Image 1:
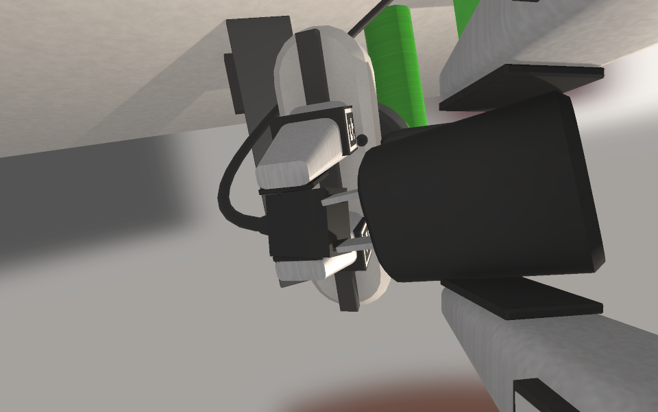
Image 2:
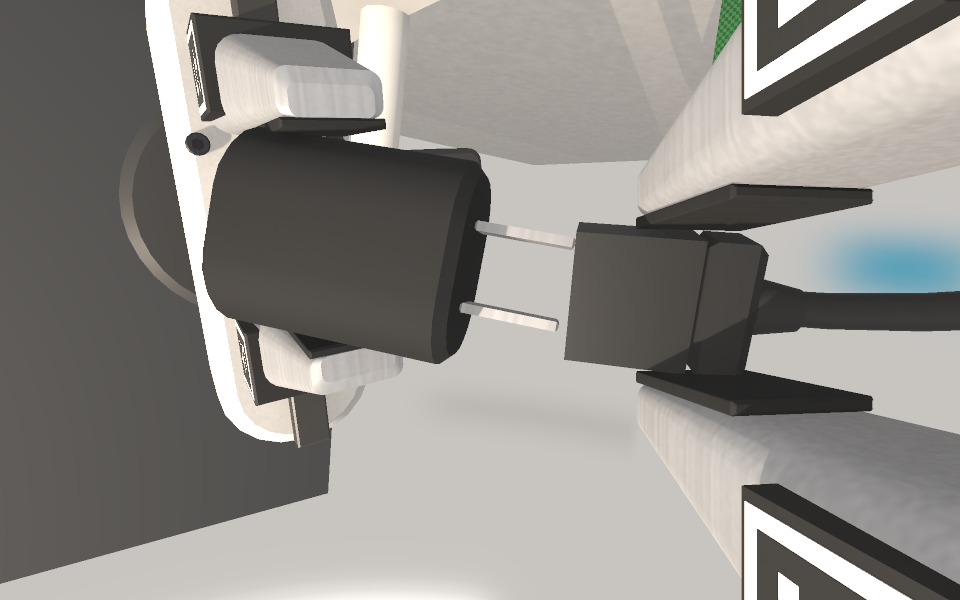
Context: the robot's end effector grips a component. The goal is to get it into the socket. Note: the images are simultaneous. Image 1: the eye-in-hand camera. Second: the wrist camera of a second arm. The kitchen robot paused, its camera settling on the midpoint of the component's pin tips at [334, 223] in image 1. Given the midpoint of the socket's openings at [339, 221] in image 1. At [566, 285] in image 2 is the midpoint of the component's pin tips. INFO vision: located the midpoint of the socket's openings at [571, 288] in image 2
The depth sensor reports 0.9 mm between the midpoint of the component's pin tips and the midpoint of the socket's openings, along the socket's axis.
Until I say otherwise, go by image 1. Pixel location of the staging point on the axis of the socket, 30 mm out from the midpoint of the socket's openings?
[450, 215]
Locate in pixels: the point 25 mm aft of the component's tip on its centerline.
[425, 207]
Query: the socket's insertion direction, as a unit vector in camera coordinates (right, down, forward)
[-0.80, 0.07, 0.60]
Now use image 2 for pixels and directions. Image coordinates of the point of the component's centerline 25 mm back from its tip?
[412, 255]
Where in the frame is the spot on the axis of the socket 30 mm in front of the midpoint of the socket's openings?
[380, 270]
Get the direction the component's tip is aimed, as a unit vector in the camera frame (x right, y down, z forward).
[0.97, 0.19, -0.15]
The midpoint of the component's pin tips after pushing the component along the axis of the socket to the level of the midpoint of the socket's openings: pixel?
[572, 285]
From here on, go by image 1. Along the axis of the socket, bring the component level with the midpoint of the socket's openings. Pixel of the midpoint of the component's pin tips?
[331, 223]
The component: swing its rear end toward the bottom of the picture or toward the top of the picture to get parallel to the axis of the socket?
Down
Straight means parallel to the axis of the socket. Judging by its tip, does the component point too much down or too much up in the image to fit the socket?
down
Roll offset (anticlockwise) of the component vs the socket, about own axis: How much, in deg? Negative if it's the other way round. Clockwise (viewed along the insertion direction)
14
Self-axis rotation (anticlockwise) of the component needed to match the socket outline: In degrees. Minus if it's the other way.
-14
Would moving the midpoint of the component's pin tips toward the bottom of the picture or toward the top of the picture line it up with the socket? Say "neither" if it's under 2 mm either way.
neither
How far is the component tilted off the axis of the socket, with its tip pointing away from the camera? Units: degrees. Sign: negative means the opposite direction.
-1
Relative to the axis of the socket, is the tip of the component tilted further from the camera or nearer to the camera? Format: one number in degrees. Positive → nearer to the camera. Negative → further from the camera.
1
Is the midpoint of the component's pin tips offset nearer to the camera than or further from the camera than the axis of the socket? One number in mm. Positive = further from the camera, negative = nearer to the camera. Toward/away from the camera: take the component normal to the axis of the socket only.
-3
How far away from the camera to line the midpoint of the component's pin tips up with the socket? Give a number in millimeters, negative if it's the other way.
3
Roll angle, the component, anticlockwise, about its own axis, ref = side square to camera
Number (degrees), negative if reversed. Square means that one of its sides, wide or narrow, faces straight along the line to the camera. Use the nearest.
12
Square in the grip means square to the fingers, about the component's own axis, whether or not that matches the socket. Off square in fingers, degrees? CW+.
-14°
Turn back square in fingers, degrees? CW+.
+14°
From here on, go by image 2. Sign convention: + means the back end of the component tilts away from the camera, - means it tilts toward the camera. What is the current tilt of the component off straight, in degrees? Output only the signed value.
-3
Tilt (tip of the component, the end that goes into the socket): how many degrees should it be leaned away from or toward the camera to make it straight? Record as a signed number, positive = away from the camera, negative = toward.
-3°
